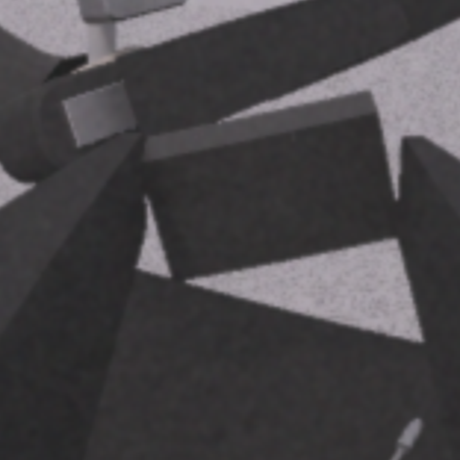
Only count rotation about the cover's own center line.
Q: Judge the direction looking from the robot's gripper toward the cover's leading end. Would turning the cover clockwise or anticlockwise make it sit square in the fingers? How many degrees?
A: Clockwise, 13°
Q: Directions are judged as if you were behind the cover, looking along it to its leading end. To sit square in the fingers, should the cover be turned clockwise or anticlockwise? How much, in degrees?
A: Clockwise, 13°
